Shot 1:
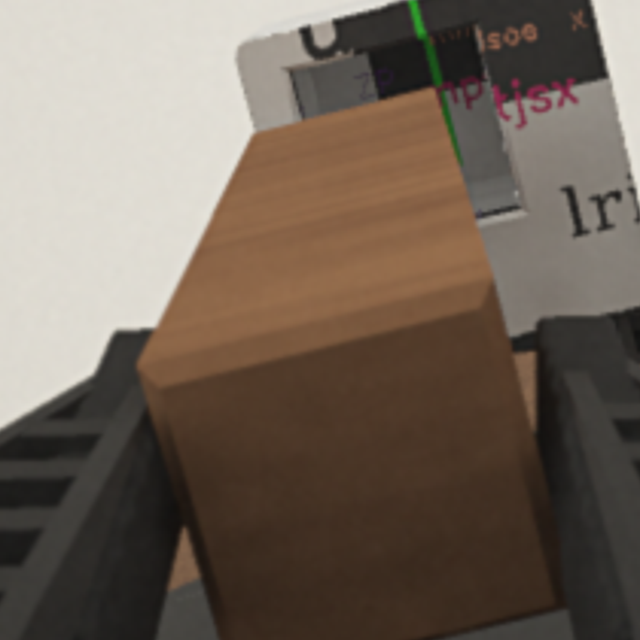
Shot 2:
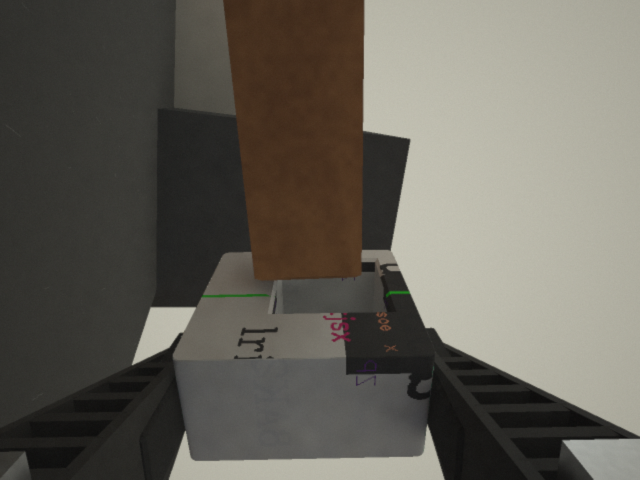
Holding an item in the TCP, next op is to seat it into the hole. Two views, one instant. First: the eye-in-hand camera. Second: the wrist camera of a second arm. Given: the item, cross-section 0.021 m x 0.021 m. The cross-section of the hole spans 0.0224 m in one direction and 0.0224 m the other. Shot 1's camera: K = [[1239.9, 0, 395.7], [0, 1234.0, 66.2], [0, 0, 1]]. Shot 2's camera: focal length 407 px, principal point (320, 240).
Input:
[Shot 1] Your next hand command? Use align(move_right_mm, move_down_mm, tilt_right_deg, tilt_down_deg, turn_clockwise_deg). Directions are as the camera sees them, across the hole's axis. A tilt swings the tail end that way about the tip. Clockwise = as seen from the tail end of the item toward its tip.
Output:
align(4.4, -5.7, -2, -1, 0)
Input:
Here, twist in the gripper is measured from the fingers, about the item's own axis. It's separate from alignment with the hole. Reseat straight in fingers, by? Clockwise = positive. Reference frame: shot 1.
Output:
+13°
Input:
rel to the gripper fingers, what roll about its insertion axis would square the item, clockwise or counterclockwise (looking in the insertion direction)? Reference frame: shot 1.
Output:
clockwise
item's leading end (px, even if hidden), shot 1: (366, 195)
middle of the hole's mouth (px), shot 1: (405, 142)
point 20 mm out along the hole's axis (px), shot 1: (402, 180)
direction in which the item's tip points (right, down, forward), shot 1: [-0.02, -0.14, 0.99]
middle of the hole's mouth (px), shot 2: (329, 282)
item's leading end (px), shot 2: (308, 258)
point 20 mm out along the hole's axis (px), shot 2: (329, 190)
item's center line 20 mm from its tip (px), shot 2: (304, 169)
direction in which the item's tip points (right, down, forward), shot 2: [0.03, 0.91, 0.41]
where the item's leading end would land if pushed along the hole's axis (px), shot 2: (309, 270)
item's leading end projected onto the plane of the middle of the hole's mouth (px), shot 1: (367, 189)
